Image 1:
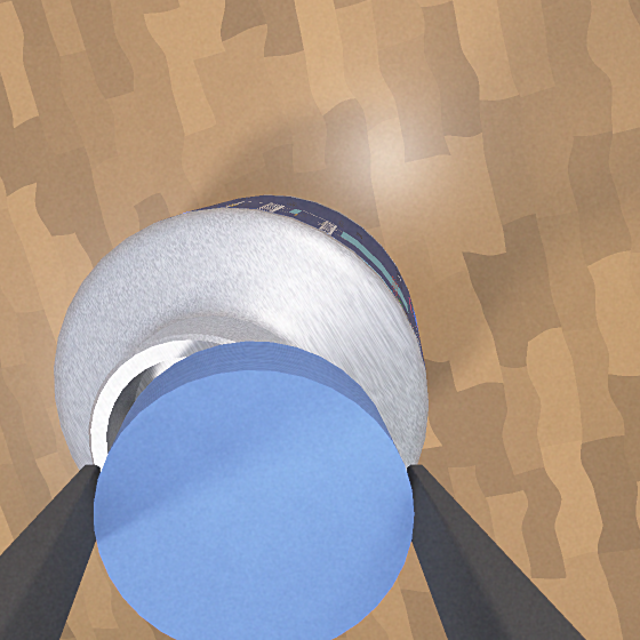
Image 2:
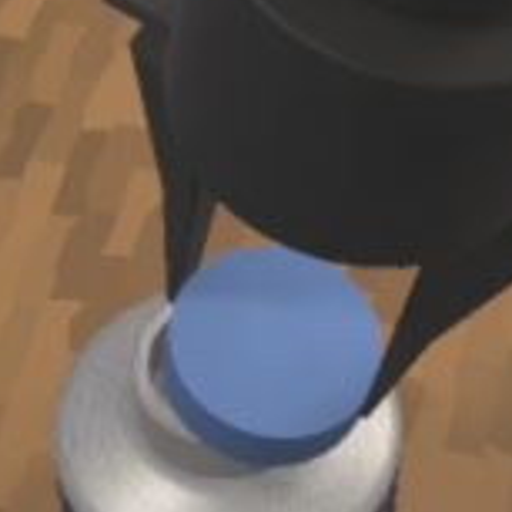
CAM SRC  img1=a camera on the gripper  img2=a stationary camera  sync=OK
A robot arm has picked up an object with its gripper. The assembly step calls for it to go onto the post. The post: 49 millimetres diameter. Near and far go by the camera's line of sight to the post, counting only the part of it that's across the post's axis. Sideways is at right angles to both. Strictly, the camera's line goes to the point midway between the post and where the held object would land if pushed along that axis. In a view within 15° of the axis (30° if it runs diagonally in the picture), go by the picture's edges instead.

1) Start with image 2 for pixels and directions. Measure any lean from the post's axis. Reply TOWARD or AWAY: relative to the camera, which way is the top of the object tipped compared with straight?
TOWARD
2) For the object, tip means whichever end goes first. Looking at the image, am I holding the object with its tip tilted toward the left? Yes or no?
Yes
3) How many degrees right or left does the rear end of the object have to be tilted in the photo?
9.1° left.
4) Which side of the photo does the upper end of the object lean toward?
The right.
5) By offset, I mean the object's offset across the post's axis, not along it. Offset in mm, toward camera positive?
7.1 mm
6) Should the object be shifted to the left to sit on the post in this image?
Yes
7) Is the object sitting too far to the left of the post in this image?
No
